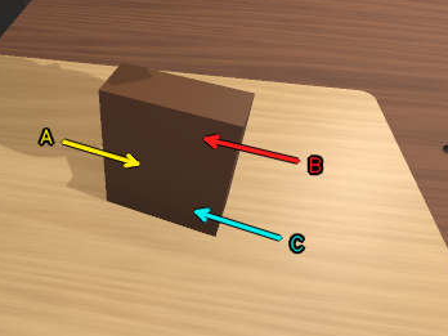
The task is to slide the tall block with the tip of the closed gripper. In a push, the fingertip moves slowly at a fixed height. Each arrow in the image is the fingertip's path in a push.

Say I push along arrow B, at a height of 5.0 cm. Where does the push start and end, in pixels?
From [297, 160] to [206, 139]

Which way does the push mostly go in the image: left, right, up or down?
left

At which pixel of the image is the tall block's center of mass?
[171, 154]

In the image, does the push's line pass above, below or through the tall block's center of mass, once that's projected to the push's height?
Through it

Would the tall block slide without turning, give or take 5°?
Yes.
